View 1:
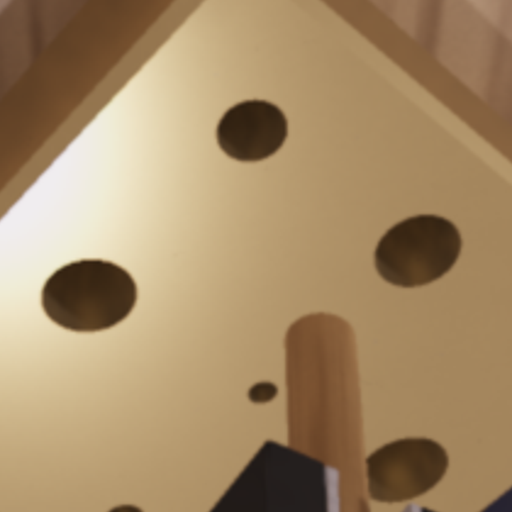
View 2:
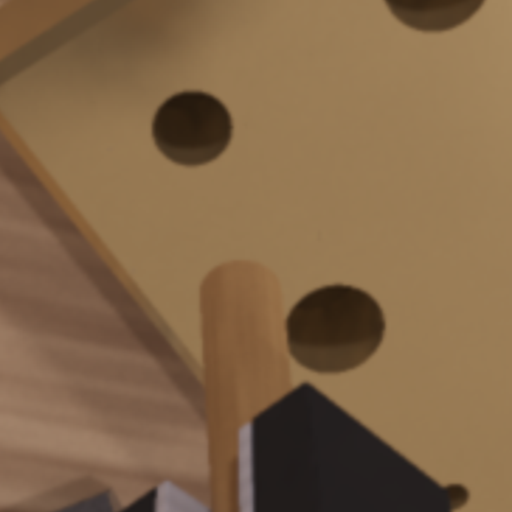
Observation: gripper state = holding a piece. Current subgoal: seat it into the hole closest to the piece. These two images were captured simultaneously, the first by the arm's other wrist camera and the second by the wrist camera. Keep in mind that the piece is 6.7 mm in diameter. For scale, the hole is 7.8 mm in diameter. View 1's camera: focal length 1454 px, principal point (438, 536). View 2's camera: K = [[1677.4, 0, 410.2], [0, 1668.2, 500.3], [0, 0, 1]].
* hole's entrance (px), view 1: (252, 131)
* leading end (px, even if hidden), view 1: (320, 335)
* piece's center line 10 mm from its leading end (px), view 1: (324, 409)
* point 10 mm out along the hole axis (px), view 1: (271, 187)
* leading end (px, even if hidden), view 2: (240, 287)
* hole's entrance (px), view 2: (192, 128)
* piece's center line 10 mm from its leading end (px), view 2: (246, 367)
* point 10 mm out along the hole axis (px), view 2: (203, 172)
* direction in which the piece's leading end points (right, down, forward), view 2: [-0.12, -0.72, 0.69]
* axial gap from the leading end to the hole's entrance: 32.0 mm
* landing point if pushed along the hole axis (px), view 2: (198, 131)
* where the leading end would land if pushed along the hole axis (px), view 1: (251, 136)
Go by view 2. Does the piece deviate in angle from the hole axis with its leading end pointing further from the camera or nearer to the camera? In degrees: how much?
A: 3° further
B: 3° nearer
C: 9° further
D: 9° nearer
D
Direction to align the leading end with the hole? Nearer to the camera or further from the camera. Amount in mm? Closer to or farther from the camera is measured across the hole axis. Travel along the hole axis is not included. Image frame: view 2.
0.4 mm nearer
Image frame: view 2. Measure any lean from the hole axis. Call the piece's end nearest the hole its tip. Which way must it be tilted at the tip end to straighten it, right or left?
left
